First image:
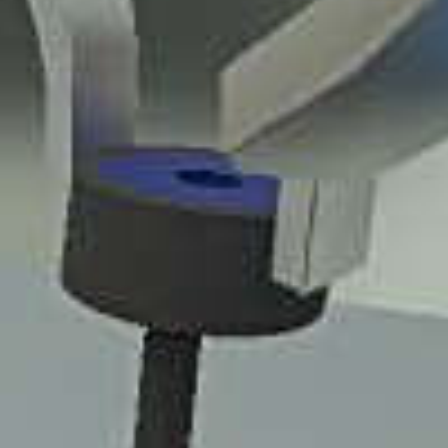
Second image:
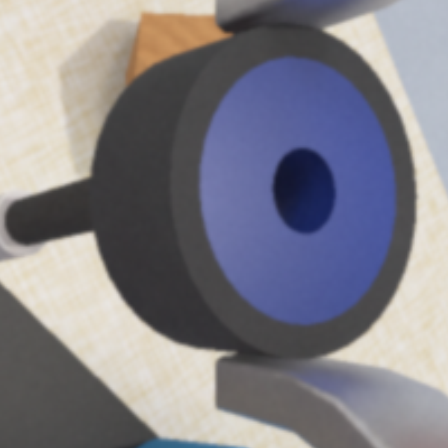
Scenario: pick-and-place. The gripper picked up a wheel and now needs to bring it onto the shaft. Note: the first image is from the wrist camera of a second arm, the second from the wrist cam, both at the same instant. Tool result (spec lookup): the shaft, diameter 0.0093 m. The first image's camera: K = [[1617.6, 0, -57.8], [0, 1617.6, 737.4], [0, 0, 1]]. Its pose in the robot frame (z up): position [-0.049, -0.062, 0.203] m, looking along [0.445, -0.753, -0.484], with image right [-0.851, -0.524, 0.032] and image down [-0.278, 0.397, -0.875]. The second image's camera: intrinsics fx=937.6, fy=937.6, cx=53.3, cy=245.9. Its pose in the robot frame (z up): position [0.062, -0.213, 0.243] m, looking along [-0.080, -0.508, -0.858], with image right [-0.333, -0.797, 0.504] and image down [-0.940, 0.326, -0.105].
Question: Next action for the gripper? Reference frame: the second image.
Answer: Swing the wheel's tail end 4° up in the image, pivoting on its leading end. Move the wheel 3.9 mm up in the image and 2.5 mm away from the camera. Then slide it straight on.
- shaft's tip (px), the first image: [173, 328]
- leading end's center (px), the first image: [190, 295]
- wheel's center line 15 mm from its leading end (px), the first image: [206, 196]
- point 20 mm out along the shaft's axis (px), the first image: [186, 198]
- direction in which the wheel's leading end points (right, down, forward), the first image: [-0.08, 0.84, 0.54]
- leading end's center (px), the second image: [211, 200]
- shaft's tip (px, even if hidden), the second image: [190, 178]
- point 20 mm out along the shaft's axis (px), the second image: [288, 152]
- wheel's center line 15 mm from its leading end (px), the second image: [289, 192]
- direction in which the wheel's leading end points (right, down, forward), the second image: [-0.50, 0.03, 0.86]
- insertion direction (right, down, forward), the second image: [-0.50, 0.10, 0.86]
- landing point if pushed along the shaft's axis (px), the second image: [183, 207]
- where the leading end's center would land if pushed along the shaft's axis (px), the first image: [186, 335]
